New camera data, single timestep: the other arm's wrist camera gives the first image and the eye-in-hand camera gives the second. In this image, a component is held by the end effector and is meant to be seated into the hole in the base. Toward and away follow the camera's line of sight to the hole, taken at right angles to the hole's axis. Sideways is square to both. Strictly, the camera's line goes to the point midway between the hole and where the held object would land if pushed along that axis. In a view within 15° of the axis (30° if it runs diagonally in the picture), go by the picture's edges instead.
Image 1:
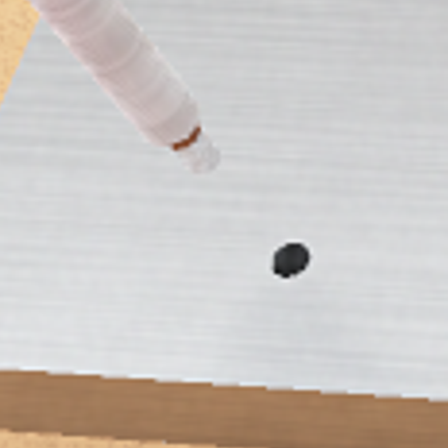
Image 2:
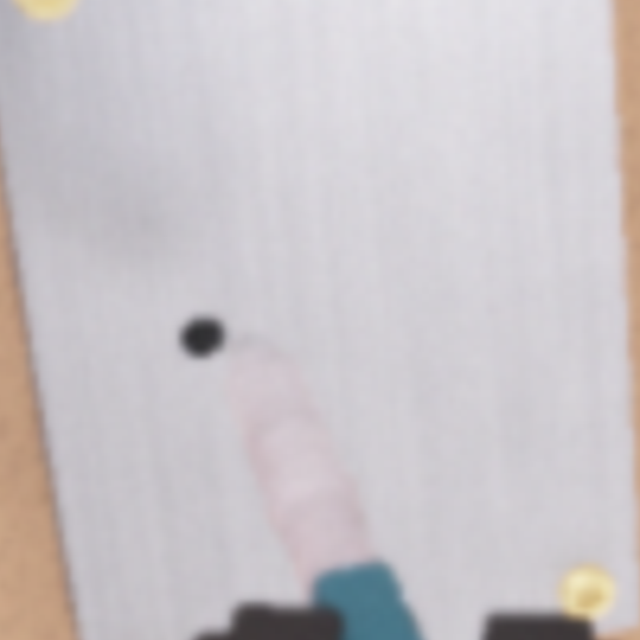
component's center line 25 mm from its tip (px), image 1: [94, 25]
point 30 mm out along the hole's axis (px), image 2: [272, 497]
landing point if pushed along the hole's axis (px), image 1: [244, 242]
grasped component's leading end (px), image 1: [204, 160]
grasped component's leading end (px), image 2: [251, 352]
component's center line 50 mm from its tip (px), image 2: [348, 590]

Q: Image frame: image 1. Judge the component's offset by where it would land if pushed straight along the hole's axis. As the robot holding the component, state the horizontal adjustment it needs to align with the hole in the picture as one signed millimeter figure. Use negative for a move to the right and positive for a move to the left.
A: -3.4 mm

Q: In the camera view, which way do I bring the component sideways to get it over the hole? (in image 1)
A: To the right
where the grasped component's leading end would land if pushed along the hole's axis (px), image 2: [215, 275]
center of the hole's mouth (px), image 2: [202, 337]

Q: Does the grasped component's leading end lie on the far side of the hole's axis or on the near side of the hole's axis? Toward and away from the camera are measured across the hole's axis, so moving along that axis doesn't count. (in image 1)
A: far side

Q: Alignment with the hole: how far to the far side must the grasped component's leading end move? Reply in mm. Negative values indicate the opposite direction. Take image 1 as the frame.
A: -4.9
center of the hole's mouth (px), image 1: [290, 259]
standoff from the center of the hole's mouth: 15.9 mm

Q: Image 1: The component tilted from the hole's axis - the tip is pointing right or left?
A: right
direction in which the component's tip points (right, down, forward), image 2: [-0.19, -0.32, 0.93]
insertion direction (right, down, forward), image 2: [-0.26, -0.43, 0.86]
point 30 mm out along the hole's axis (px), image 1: [214, 98]

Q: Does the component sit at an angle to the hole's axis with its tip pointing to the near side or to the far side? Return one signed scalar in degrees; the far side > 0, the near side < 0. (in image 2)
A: 8

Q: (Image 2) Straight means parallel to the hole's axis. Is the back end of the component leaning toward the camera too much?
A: Yes
